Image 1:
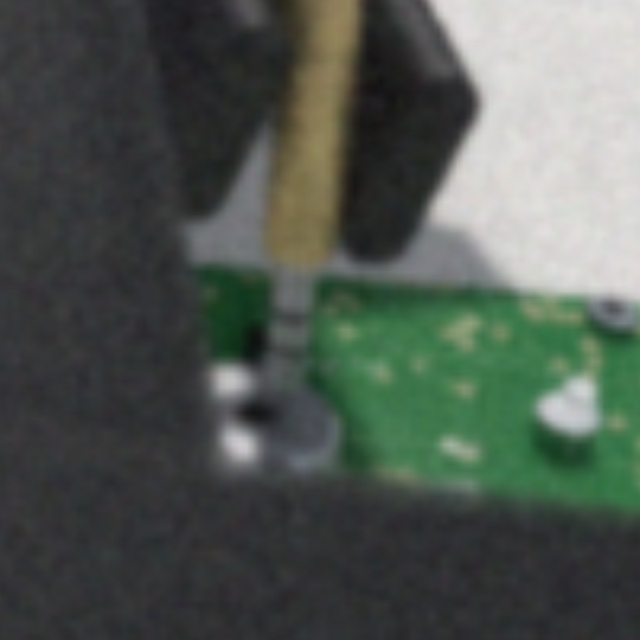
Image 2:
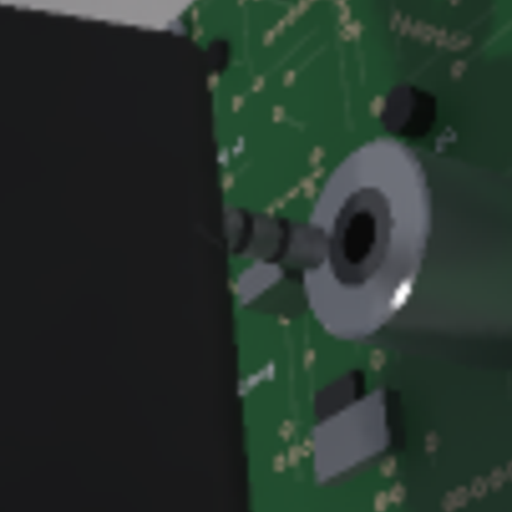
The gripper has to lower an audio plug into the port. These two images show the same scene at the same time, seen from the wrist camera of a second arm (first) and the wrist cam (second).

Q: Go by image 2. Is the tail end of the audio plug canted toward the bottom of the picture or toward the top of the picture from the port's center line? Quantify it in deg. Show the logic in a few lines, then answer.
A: Tip at (319, 250)
10 mm back along its center line: (213, 226)
If it were straight, that would be at (207, 220)
The difference has a component of 4.1 px toward the bottom of the picture
At about 13.93 px/mm, that's 4.1 / 13.93 = 0.3 mm
Its tail end leans asin(0.3 / 10) = 2° that way, so its tip points toward the top of the picture
Answer: 2° down
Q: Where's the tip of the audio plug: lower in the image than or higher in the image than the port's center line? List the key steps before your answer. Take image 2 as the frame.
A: Tip at (319, 250), port at (359, 237)
Gap along the axis ≈ 2.4 mm
Pushed straight in, it lands at (344, 256)
Its miss has a component of 22.6 px toward the bottom of the picture
Scale that way ≈ 13.21 px/mm
Offset = 22.6 / 13.21 = 1.7 mm
Answer: lower
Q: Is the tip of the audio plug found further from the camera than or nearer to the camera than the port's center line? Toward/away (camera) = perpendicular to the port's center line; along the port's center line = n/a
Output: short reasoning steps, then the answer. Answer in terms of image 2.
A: Image 2: tip at (319, 250), port at (359, 237)
Image 1: tip at (282, 389), port at (256, 413)
Let g be the gap along the axis, d the offset away from image 2's camera, and s the offset downward in image 2
s ≈ 1.7 mm
In image 2 it looks 2.7 mm out along the axis: 0.82 g + 0.57 d - 0.01 s = 2.7
In image 1 it looks 1.9 mm across the axis (right is positive): 0.92 d + 0.4 s = 1.9
Solving: g = 2.4 mm, d = 1.3 mm
Answer: further
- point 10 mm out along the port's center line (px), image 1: (275, 321)
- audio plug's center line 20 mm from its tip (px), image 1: (304, 187)
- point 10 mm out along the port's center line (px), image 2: (249, 207)
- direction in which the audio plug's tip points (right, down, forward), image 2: [0.85, 0.21, 0.48]
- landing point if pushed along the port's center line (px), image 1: (278, 411)
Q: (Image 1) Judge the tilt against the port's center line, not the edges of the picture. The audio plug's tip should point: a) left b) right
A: a
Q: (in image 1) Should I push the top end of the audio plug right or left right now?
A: Right
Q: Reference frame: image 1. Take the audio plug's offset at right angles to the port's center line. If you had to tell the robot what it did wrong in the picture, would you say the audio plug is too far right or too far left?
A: I'd say it's too far right.
